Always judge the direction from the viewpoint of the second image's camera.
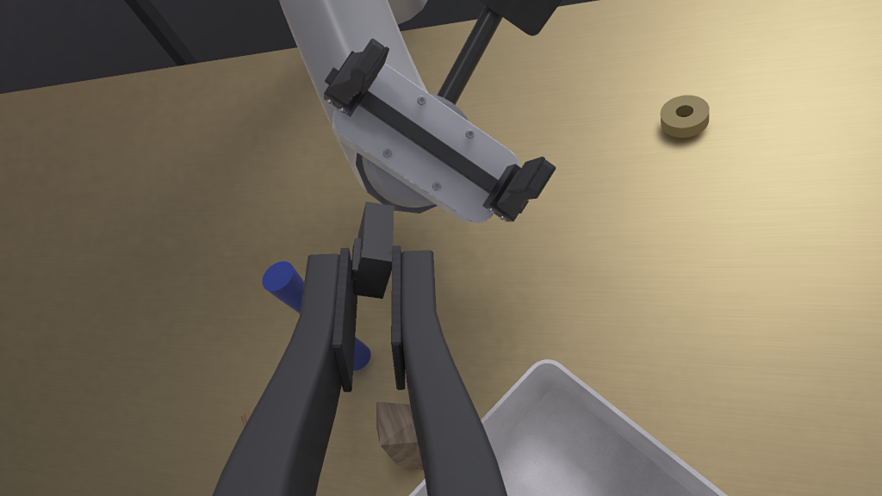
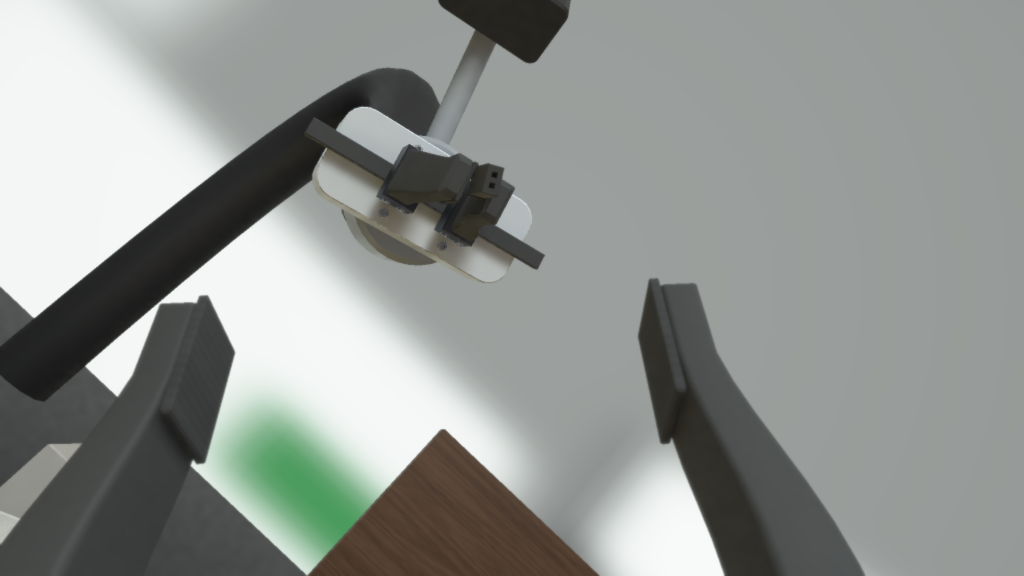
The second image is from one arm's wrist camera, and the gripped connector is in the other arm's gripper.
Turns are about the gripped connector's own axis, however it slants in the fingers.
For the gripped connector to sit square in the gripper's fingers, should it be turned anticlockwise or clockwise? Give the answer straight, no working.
clockwise

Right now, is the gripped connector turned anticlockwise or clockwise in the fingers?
anticlockwise

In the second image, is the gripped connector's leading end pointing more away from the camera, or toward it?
toward
